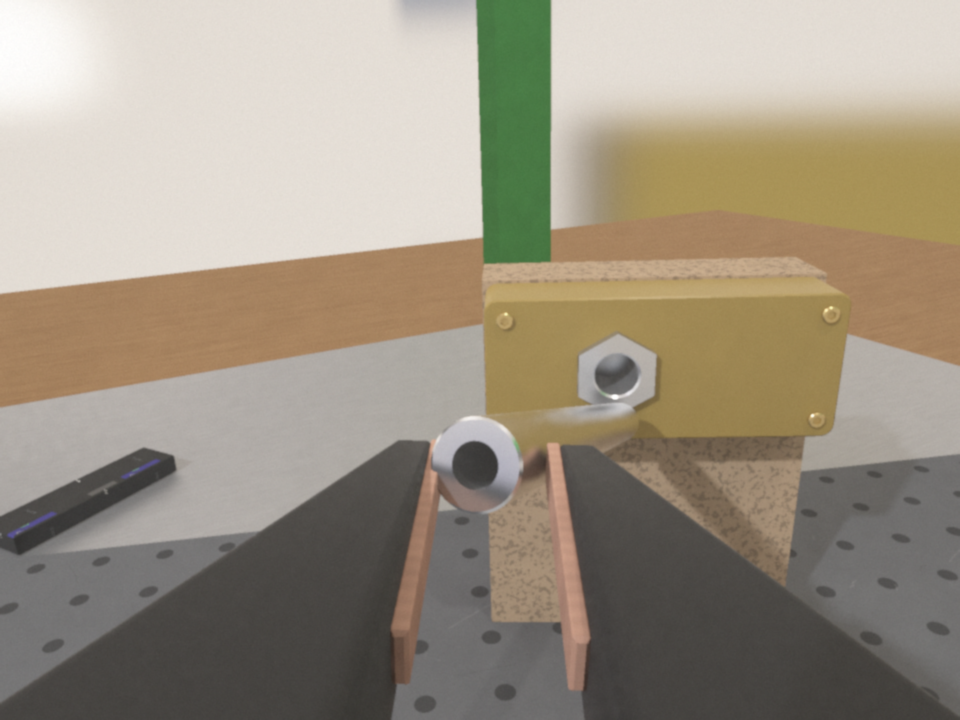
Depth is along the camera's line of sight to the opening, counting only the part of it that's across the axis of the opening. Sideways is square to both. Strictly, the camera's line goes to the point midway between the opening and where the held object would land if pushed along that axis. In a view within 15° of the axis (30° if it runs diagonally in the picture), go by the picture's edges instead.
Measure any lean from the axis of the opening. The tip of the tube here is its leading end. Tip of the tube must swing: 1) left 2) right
1
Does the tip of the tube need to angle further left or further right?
Further left
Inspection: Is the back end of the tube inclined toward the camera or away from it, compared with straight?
The back end is inclined 26° toward the camera.
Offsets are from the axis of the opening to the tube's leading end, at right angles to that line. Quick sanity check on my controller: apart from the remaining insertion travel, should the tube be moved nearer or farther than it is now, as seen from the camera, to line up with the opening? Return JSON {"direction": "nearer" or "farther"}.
{"direction": "nearer"}
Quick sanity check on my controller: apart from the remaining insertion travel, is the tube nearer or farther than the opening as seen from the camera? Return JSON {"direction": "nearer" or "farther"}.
{"direction": "farther"}
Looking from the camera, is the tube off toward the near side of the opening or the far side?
Far side
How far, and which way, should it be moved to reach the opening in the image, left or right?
3.8 mm right
